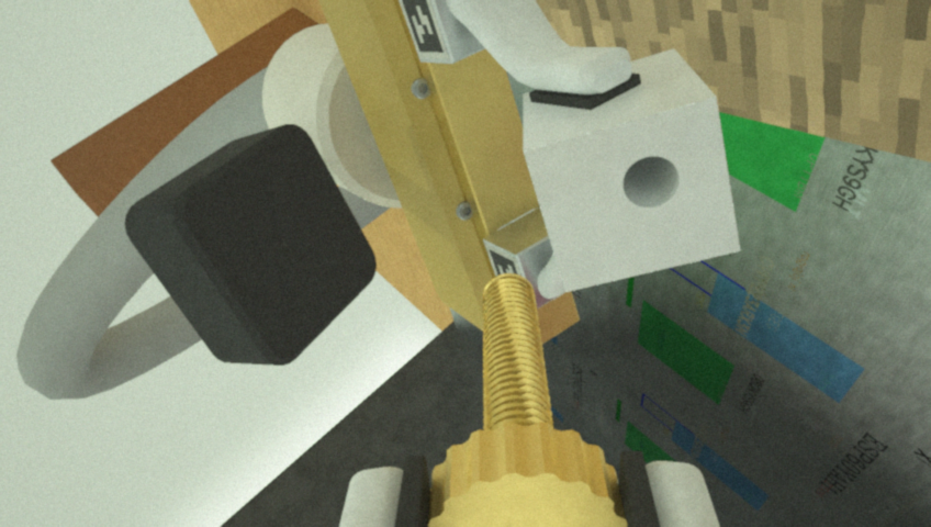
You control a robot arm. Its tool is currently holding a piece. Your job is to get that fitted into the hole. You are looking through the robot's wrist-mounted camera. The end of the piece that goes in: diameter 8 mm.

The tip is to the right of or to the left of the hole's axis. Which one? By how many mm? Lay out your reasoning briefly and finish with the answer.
Tip at (508, 294), hole at (650, 182)
Gap along the axis ≈ 20.9 mm
Pushed straight in, it lands at (510, 232)
Its miss has a component of 146.5 px to the left
Scale that way ≈ 5.88 px/mm
Offset = 146.5 / 5.88 = 24.9 mm
Answer: left, 24.9 mm
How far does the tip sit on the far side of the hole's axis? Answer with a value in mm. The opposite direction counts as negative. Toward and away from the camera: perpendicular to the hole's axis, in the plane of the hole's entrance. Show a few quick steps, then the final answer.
Tip at (508, 294), hole at (650, 182)
Gap along the axis ≈ 20.9 mm
Pushed straight in, it lands at (510, 232)
Its miss has a component of 24.5 px further from the camera
Scale that way ≈ 5.26 px/mm
Offset = 24.5 / 5.26 = 4.7 mm
Answer: 4.7
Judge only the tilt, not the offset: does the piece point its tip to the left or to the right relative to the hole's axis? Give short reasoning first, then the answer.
Tip at (508, 294)
30 mm back along its center line: (518, 434)
If it were straight, that would be at (504, 434)
The difference has a component of 14.3 px to the right
At about 8.77 px/mm, that's 14.3 / 8.77 = 1.6 mm
Its tail end leans asin(1.6 / 30) = 3° that way, so its tip points to the left
Answer: left
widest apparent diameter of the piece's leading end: 51 px
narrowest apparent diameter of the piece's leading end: 43 px
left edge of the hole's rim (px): (623, 187)
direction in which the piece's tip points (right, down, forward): [0.01, -0.49, 0.87]
